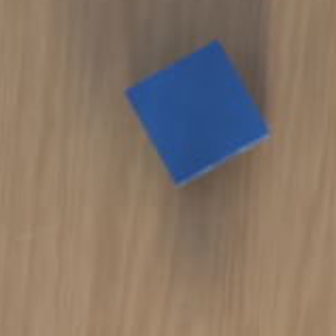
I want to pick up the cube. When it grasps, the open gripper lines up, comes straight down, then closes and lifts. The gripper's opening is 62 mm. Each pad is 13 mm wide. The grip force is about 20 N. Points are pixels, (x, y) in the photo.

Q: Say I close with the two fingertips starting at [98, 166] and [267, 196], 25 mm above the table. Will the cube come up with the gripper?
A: No.
